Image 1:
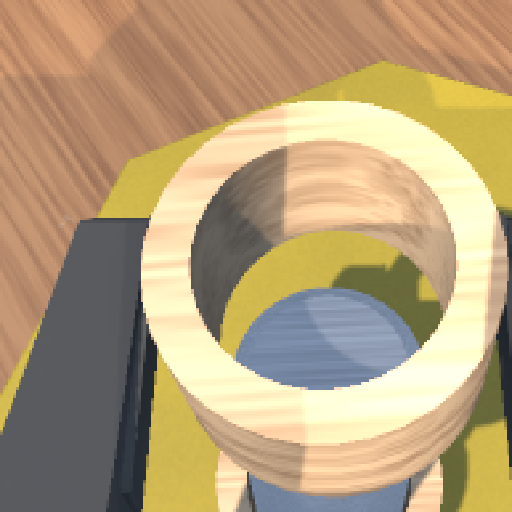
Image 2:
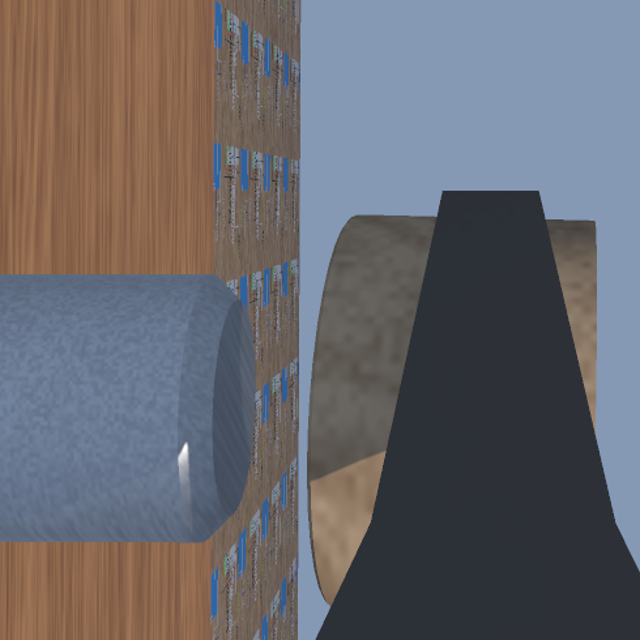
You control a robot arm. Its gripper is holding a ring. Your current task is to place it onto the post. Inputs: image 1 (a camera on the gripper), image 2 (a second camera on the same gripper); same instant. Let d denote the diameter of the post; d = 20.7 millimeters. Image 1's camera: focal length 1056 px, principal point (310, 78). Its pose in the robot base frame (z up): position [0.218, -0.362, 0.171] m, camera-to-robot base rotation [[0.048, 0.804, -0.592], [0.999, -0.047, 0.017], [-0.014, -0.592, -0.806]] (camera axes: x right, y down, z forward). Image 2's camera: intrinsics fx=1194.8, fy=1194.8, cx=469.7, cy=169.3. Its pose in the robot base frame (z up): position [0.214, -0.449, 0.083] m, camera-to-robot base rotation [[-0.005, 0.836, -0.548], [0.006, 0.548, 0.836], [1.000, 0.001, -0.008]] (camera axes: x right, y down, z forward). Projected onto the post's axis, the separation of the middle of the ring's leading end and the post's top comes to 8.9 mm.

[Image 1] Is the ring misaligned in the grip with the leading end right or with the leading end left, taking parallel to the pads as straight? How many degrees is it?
right, 2.8°
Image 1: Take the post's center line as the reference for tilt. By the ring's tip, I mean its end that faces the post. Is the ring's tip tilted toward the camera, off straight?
No.
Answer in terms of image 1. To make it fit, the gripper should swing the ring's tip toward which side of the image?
Left
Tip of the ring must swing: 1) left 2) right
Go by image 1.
1
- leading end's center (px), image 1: (332, 334)
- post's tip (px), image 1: (329, 370)
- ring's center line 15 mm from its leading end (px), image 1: (325, 275)
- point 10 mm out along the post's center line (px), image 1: (329, 332)
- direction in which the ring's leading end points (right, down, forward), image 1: [0.06, 0.54, 0.84]
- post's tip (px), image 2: (235, 405)
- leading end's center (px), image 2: (348, 405)
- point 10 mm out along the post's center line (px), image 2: (362, 406)
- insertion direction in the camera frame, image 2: [-1.00, 0.00, 0.01]
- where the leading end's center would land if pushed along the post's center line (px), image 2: (237, 405)
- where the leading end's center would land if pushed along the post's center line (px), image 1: (332, 368)
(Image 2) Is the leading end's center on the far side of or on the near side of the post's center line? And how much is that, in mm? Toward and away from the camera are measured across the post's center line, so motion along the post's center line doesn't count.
far side, 0.4 mm
